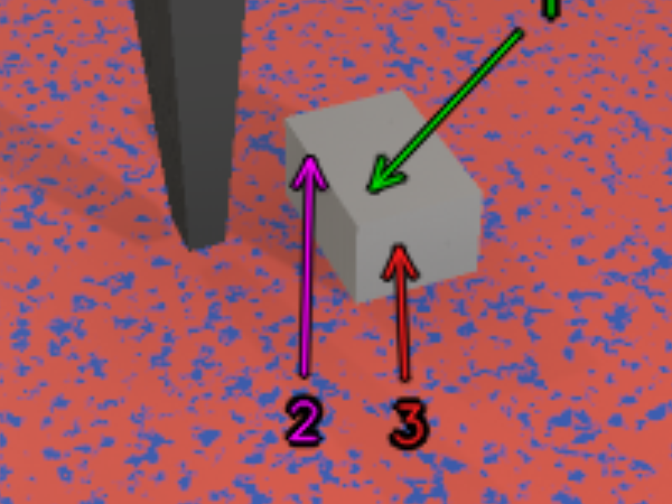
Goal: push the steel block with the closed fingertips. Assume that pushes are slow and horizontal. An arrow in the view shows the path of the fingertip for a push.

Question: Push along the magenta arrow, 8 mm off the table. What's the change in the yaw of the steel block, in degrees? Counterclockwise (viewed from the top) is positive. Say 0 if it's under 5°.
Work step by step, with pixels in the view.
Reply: The push goes from (304, 374) to (310, 159).
In the view, it goes mostly up.
The center of mass is at (379, 193).
The push's line passes left of the center of mass.
Pushing up, left of the center of mass, turns it clockwise.
Answer: -14
